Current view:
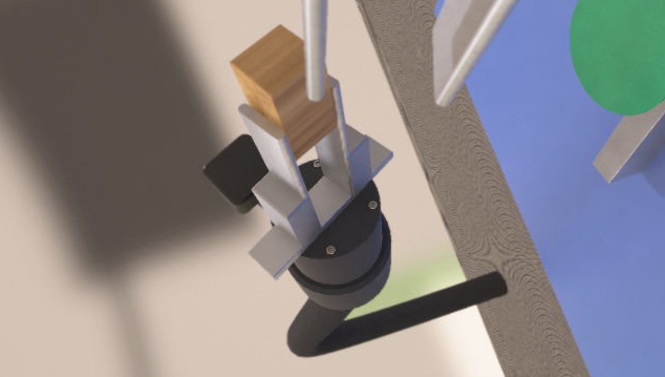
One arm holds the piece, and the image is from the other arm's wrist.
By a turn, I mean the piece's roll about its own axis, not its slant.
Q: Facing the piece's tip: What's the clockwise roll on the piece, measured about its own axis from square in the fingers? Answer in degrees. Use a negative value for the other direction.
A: 4

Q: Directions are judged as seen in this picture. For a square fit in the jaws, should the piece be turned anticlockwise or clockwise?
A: Anticlockwise
